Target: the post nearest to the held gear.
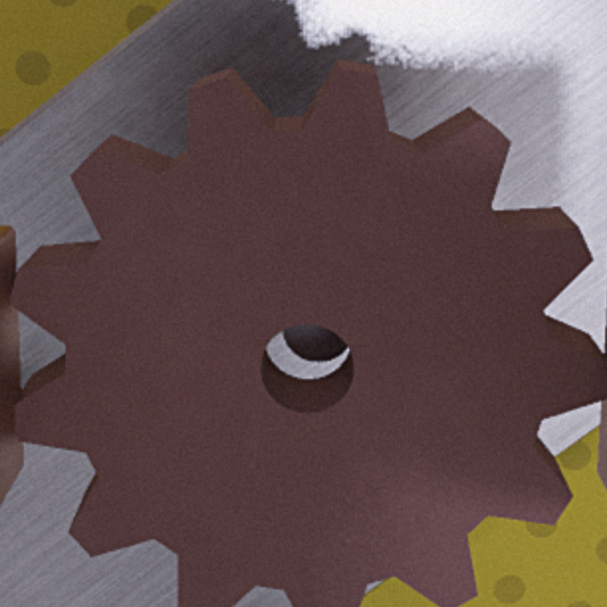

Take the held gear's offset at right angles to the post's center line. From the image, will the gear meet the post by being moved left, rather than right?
No

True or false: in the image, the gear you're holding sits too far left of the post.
True

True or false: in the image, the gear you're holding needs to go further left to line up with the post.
False

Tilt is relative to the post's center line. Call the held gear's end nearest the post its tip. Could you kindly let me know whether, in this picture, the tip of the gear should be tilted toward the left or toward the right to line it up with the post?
The tip should be tilted toward the left.

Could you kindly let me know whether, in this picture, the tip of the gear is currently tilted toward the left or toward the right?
The tip is tilted toward the right.
